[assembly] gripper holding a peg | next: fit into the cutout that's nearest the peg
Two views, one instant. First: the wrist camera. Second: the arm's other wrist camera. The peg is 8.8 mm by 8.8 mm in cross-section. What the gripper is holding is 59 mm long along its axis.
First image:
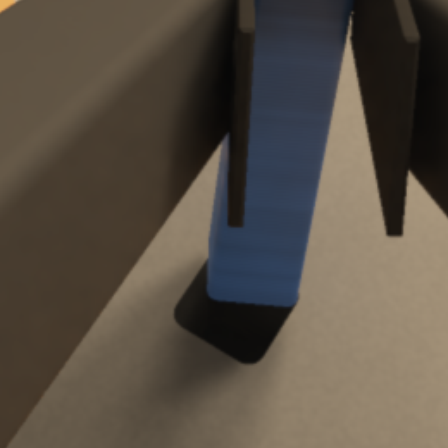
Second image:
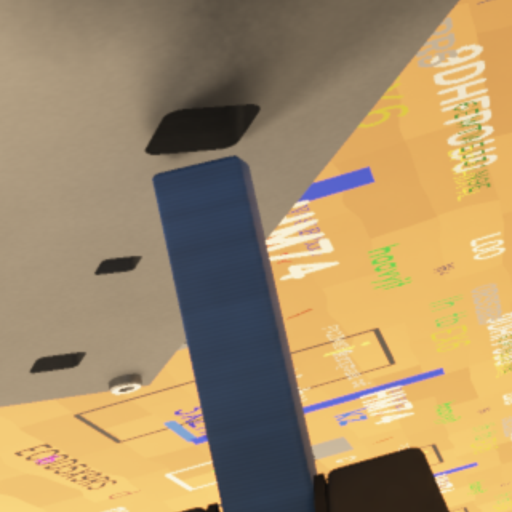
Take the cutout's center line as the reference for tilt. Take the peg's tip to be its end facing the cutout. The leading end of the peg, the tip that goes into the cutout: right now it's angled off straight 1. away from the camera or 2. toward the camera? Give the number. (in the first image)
2
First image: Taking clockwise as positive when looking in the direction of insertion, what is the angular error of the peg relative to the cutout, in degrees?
-29.0°
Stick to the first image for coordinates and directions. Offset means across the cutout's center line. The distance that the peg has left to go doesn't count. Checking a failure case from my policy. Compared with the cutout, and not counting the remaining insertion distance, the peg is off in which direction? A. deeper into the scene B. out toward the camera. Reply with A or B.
A
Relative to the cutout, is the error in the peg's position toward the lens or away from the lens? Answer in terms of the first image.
Away from the lens
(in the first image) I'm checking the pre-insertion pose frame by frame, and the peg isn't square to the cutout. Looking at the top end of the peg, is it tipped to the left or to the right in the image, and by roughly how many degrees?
To the right, about 2.0°
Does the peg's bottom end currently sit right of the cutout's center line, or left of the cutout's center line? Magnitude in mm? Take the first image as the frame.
1.2 mm right
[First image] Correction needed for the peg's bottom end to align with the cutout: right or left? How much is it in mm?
1.2 mm left
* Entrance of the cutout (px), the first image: [236, 304]
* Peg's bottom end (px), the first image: [251, 270]
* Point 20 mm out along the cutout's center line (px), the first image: [246, 207]
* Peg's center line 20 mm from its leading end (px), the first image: [275, 125]
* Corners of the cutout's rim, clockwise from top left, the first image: [219, 240], [305, 290], [254, 371], [166, 318]
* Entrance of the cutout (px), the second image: [202, 130]
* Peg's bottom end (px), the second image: [200, 168]
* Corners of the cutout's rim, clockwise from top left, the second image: [167, 110], [265, 103], [234, 148], [140, 156]
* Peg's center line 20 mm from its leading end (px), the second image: [244, 369]
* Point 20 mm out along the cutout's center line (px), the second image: [248, 322]
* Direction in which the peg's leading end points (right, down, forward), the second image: [-0.22, -0.96, 0.16]
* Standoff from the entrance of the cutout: 2.9 mm
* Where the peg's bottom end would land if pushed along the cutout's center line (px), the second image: [194, 142]
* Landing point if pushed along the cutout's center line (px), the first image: [250, 283]
